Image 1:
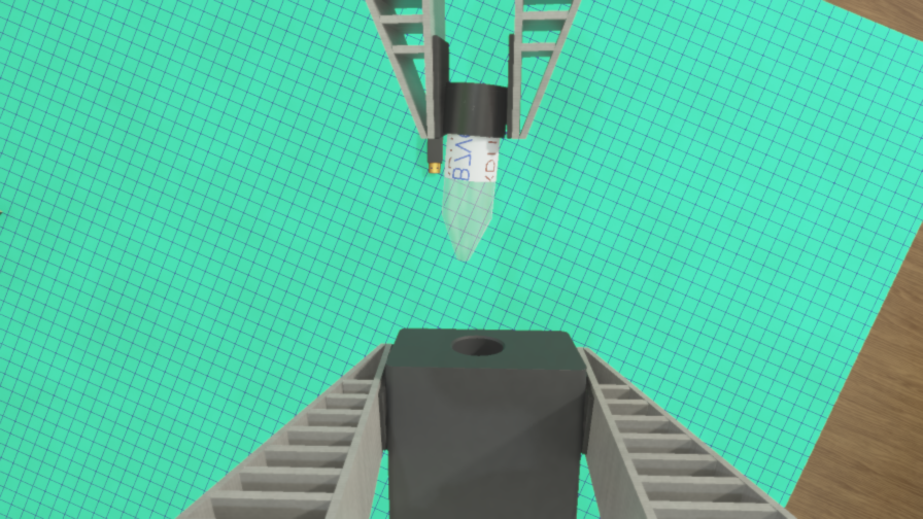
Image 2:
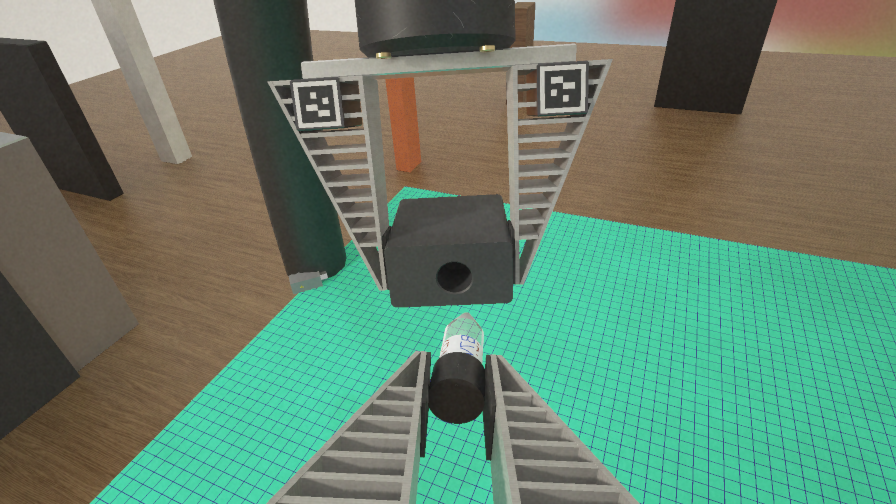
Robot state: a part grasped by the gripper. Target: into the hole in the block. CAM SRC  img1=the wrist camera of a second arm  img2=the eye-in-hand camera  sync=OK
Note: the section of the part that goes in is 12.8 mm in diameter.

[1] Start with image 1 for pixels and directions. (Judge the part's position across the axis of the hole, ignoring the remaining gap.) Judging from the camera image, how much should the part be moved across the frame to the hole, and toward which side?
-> 4.3 mm toward the right
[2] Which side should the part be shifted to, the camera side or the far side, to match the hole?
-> The camera side, 2.3 mm.
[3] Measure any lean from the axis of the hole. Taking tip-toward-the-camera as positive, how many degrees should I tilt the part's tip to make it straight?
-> 3.0 degrees
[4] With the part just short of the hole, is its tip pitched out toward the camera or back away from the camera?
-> Back away from the camera
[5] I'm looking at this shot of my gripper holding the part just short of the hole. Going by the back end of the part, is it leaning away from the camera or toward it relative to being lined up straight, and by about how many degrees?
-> Toward the camera, 3.0°
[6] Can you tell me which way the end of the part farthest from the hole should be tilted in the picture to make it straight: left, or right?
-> Left
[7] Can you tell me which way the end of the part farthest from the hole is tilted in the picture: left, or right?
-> Right
